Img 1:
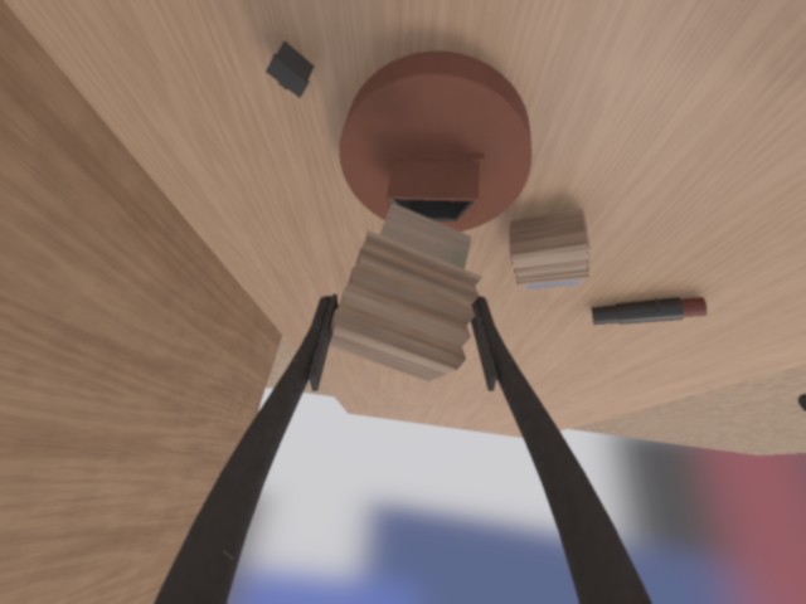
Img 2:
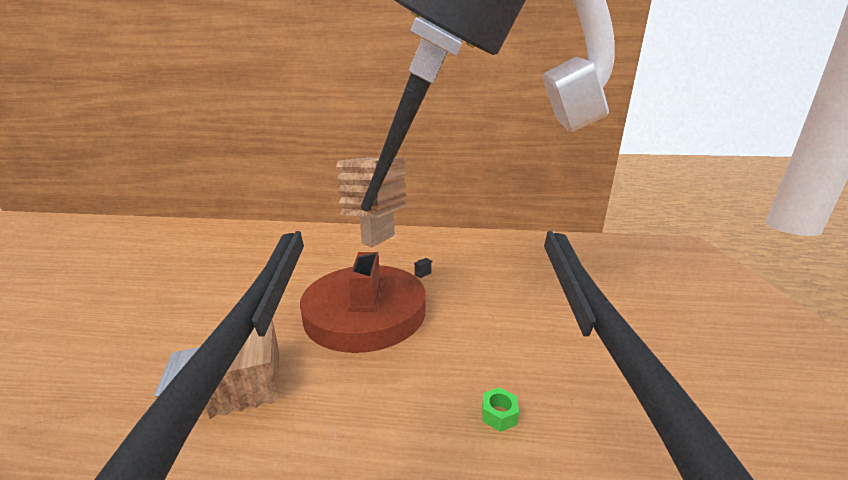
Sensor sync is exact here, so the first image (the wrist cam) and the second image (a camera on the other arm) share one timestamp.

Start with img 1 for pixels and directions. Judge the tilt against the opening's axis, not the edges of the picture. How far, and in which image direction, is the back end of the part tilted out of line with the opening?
8.1° to the left
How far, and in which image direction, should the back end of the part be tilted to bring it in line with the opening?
8.1° to the right
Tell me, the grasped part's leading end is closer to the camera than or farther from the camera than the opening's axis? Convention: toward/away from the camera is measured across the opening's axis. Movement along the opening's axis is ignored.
Closer
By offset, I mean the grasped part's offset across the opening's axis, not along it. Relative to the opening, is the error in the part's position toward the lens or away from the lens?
Toward the lens
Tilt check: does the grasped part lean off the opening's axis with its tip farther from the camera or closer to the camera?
Closer
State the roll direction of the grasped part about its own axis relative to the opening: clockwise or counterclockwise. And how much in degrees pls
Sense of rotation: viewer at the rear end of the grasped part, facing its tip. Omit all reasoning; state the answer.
22.1 degrees clockwise
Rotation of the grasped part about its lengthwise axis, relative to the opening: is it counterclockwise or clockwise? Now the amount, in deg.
22.1 degrees clockwise
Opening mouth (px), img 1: [431, 210]
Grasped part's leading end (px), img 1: [428, 227]
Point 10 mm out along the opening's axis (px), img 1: [429, 226]
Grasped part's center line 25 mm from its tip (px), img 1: [413, 275]
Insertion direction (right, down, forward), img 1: [0.13, -0.88, 0.46]
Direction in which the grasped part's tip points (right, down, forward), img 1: [0.27, -0.87, 0.42]
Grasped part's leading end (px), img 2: [376, 240]
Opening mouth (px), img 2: [364, 263]
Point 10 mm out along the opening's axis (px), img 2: [363, 252]
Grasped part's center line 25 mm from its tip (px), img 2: [375, 207]
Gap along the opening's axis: 19.6 mm
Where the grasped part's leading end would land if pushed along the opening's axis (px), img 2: [378, 263]
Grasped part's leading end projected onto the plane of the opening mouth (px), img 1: [432, 194]
